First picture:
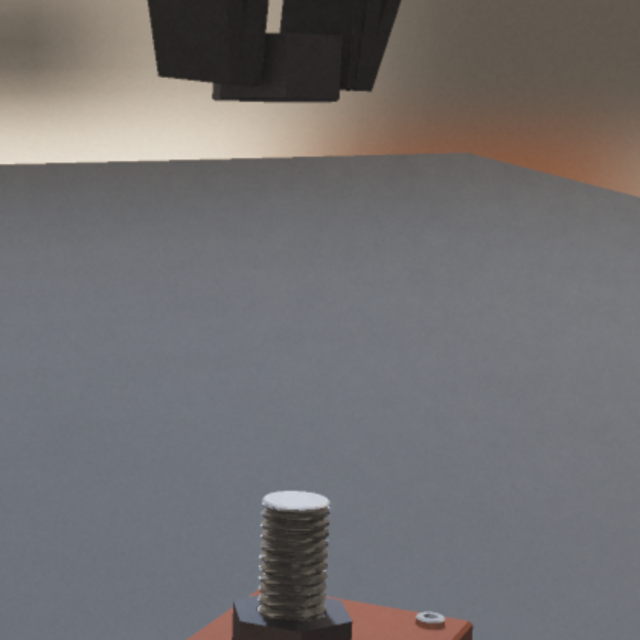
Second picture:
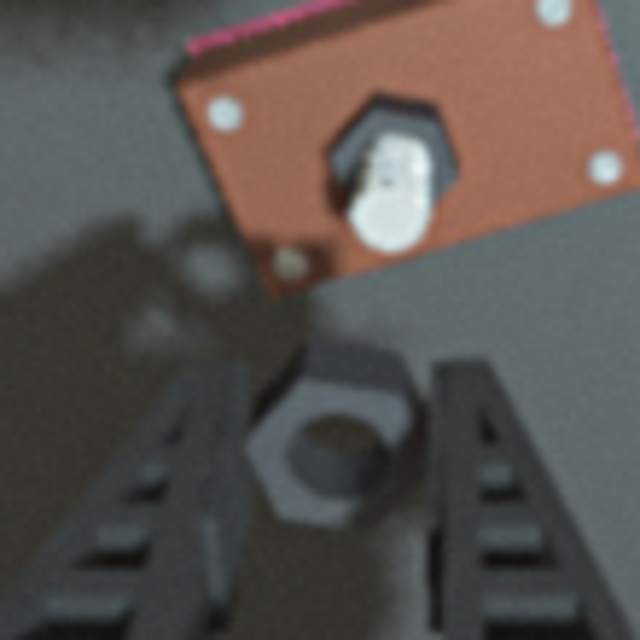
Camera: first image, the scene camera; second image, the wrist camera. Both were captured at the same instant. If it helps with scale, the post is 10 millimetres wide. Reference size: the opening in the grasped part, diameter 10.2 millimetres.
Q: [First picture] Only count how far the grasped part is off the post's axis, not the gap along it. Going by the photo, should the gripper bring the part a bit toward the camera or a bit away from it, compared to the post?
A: A bit toward the camera, 1.4 mm.

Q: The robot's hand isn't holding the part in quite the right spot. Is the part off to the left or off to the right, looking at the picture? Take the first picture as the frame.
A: It's off to the left.

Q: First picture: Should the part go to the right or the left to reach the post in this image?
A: The right

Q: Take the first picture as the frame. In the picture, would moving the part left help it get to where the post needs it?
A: No
